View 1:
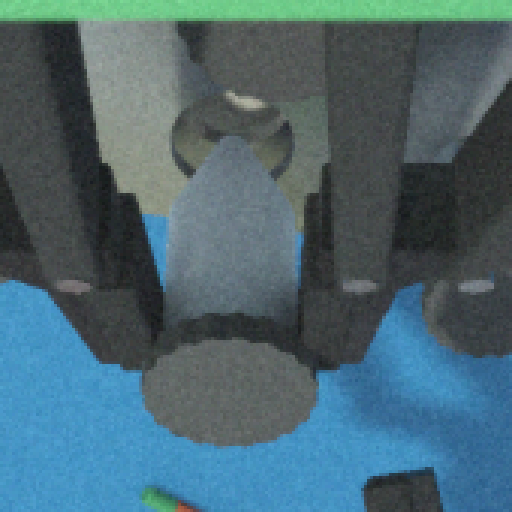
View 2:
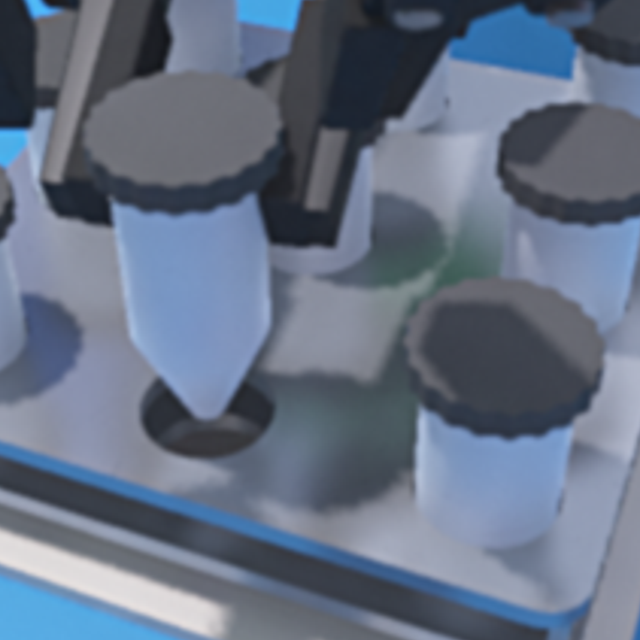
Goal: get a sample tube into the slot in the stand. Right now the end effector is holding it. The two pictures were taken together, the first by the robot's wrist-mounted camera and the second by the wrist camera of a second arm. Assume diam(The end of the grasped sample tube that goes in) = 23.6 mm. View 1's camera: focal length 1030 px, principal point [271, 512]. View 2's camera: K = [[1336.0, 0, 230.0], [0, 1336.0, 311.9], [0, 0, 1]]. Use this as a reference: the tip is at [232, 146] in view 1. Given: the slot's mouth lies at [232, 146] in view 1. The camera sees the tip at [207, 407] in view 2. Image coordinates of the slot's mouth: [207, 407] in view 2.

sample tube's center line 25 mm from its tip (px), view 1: [231, 239]
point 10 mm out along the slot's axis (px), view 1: [231, 181]
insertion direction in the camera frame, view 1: [-0.01, -0.86, 0.51]
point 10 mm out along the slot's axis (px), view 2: [203, 368]
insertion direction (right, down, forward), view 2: [0.06, 0.73, 0.68]
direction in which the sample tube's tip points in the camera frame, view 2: [0.05, 0.73, 0.68]
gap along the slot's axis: 0.2 mm
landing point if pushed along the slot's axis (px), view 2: [207, 407]
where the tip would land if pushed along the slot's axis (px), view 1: [232, 146]

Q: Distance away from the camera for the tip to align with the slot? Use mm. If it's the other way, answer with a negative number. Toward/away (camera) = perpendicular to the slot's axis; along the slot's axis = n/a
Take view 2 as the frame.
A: 0.0

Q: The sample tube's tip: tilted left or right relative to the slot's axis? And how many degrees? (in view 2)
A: 0°
